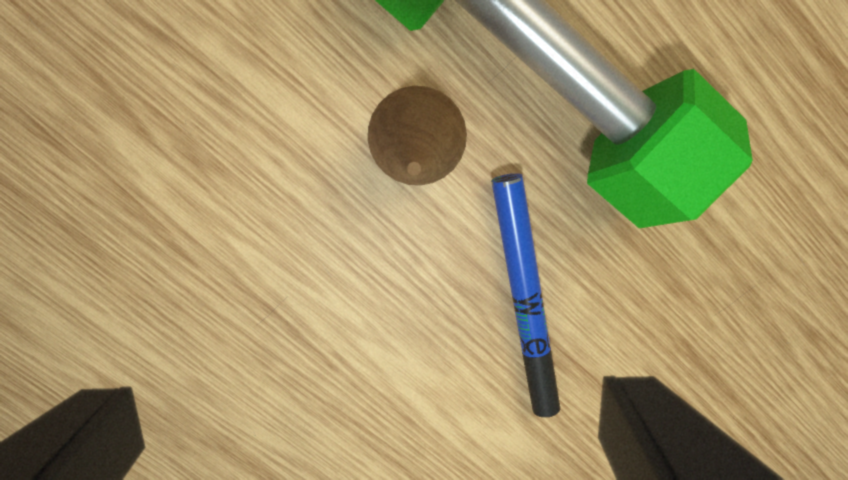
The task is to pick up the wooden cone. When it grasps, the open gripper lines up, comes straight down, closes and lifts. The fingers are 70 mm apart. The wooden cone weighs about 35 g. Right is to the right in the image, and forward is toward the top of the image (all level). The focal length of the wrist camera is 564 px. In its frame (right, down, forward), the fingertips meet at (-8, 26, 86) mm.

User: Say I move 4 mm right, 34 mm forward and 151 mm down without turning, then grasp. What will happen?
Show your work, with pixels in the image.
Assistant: Open fingertips: (323, 99) and (504, 94)
Their height above the table: 64 mm
Way in: clear.
Between the pads: nothing. They close 12 mm to the side of it.
Answer: The fingers miss it, and close on air.
